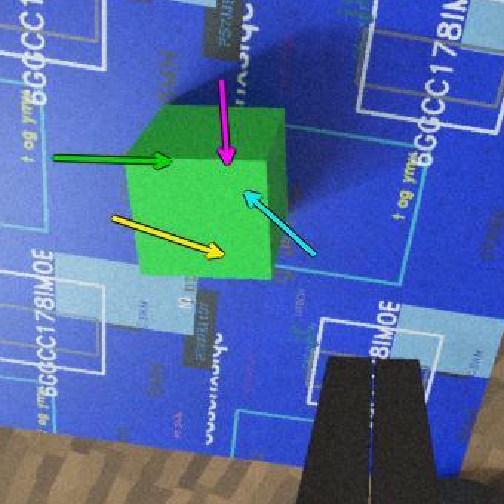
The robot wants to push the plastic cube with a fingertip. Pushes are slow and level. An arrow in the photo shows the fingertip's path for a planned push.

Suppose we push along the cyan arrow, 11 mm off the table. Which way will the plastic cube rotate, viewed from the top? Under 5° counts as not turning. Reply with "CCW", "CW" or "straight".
straight
